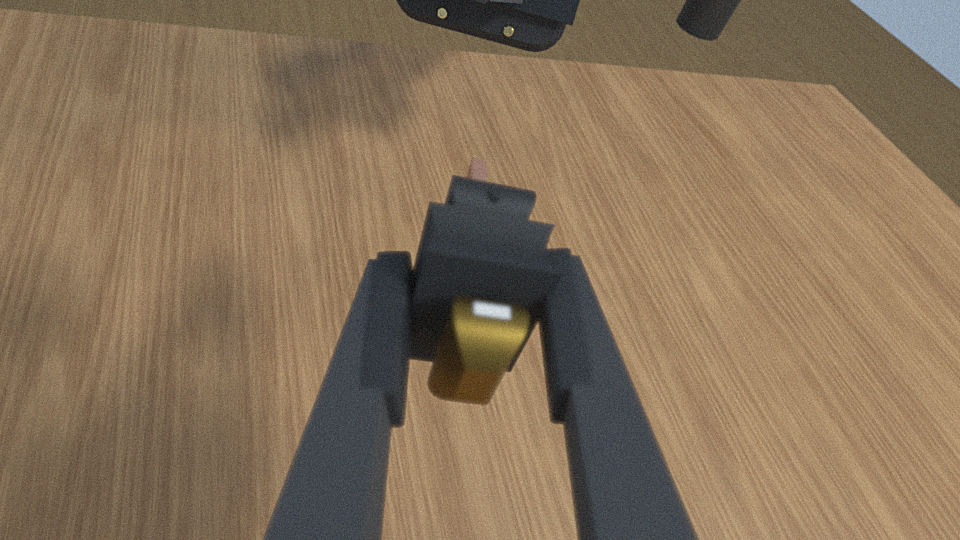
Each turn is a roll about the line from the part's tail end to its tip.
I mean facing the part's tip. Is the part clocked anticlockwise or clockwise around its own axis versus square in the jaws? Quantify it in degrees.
15° anticlockwise
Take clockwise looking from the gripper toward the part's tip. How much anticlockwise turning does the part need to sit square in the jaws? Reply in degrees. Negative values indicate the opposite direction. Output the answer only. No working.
+15
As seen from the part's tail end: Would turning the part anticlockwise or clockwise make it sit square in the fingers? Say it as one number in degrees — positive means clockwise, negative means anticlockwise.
-15
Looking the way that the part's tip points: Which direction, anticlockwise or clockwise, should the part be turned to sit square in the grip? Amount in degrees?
15° anticlockwise
